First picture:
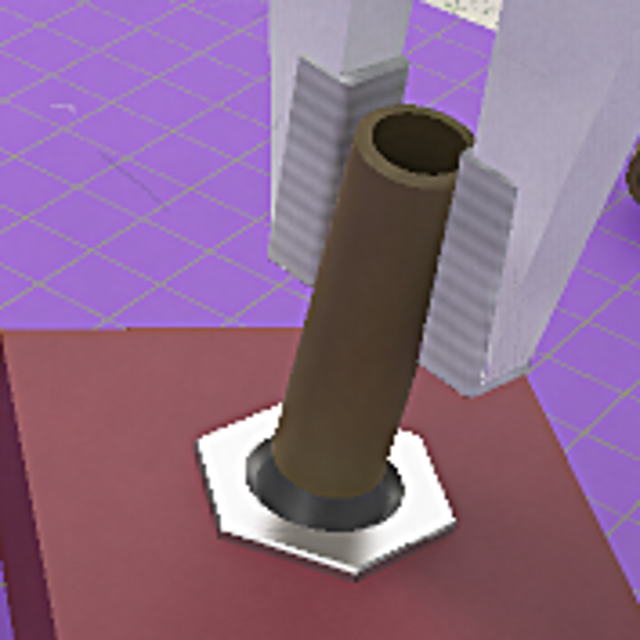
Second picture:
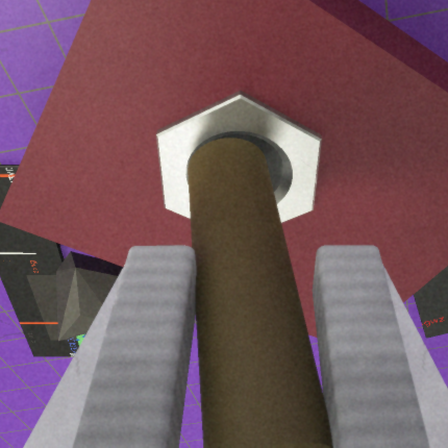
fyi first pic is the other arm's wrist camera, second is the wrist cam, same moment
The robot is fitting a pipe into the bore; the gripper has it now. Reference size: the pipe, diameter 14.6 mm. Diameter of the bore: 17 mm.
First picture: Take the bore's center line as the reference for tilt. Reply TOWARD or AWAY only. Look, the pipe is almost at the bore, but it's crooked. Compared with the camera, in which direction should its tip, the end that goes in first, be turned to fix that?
TOWARD
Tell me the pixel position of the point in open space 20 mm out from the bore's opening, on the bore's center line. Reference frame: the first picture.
(348, 349)
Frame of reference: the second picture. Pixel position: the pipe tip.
(227, 169)
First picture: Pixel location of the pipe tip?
(328, 455)
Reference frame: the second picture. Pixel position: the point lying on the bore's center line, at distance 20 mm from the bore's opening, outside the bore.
(235, 253)
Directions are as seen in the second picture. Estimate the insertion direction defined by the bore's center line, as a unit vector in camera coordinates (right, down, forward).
[-0.05, -0.59, 0.80]
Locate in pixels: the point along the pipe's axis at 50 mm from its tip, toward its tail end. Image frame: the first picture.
(417, 152)
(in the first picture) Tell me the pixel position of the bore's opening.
(324, 479)
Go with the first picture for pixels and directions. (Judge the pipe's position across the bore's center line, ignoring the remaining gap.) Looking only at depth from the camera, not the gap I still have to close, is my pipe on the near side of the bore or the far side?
It's on the far side.
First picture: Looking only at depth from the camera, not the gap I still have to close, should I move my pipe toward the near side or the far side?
Toward the near side.
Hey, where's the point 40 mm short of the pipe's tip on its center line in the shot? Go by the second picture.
(258, 376)
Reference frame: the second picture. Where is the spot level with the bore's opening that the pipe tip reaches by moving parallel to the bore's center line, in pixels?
(228, 165)
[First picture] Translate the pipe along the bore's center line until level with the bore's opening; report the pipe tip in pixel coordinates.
(327, 463)
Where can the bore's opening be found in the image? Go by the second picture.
(239, 176)
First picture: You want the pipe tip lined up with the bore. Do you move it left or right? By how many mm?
0.0 mm
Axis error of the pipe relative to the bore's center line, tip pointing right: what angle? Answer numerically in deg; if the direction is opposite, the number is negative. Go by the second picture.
-9
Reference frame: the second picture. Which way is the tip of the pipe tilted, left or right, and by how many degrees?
Left, 9 degrees
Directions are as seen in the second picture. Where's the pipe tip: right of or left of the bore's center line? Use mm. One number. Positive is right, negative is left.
-2.3
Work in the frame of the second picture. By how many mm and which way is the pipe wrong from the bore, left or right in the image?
2.3 mm left
